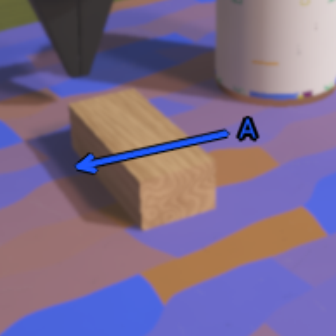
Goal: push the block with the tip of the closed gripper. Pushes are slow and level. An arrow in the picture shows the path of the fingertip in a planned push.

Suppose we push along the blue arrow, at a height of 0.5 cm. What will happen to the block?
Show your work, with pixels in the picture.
The push goes from (225, 133) to (79, 166).
In the picture, it goes mostly left.
The center of mass is at (137, 153). Projected to the push's height, it's at (138, 168).
The push's line passes above the center of mass.
Pushing left, above the center of mass, turns it counterclockwise.
Answer: It slides, and turns counterclockwise by about 55° (seen from above).
